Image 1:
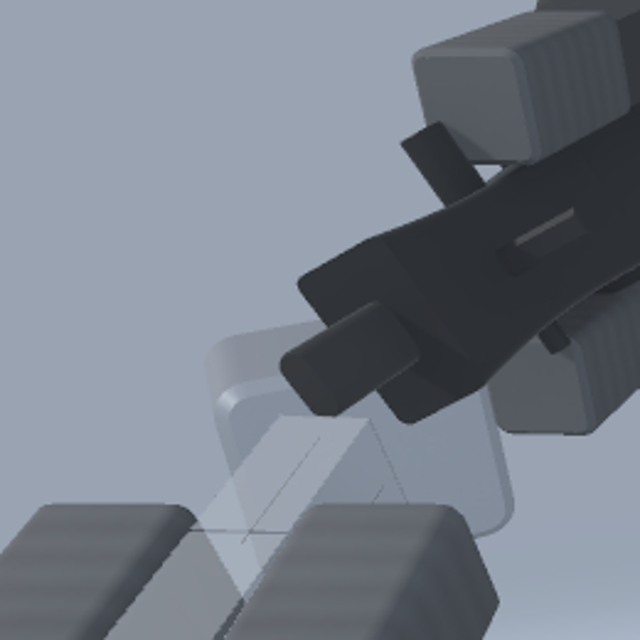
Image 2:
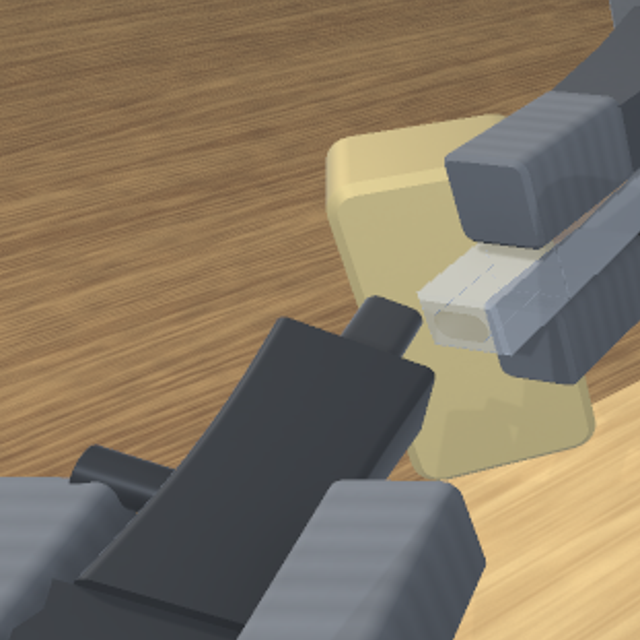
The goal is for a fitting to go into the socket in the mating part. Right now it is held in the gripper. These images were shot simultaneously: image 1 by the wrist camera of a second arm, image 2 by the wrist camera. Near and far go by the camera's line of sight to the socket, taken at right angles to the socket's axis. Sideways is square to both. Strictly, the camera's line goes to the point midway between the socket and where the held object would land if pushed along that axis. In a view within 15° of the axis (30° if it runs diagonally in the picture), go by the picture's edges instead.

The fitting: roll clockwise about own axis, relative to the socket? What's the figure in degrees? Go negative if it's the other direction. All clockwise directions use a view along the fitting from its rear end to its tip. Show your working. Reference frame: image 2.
Across its tip, its midline runs from [365, 300] to [423, 321]
Matched to the socket, that would run from [367, 312] to [422, 310]
So it's rolled about 29° clockwise
=> +29
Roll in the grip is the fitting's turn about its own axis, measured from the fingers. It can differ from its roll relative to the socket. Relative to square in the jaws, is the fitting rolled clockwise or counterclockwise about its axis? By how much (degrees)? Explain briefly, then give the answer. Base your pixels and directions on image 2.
Across its tip, its midline runs from [365, 300] to [423, 321]
Square in the fingers, that would run from [366, 311] to [422, 311]
So it's rolled about 26° clockwise
=> Clockwise, 26°
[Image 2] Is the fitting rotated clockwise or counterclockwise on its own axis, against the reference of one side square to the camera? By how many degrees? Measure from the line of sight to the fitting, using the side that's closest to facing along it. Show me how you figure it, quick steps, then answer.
Across its tip, its midline runs from [365, 300] to [423, 321]
Square to the camera, that would run from [367, 296] to [421, 326]
So it's rolled about 14° counterclockwise
=> Counterclockwise, 14°
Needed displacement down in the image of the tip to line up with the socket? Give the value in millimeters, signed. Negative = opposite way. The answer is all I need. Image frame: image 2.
+4.4
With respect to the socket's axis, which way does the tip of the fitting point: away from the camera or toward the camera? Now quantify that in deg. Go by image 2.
Away, 10°
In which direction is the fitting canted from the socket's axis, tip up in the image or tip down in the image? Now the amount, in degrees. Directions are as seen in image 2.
Up, 12°
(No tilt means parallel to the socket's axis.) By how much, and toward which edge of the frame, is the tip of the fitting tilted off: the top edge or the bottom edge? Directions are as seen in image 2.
12° toward the top edge
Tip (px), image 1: [308, 386]
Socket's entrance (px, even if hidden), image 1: [352, 462]
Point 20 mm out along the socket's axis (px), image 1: [486, 271]
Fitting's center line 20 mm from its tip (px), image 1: [480, 276]
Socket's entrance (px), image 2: [461, 326]
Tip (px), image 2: [394, 311]
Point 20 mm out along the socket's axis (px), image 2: [297, 472]
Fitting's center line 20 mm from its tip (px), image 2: [284, 478]
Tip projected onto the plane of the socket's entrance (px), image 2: [424, 287]
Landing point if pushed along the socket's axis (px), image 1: [276, 428]
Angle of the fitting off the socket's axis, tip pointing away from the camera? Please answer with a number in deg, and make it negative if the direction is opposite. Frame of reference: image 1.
-9
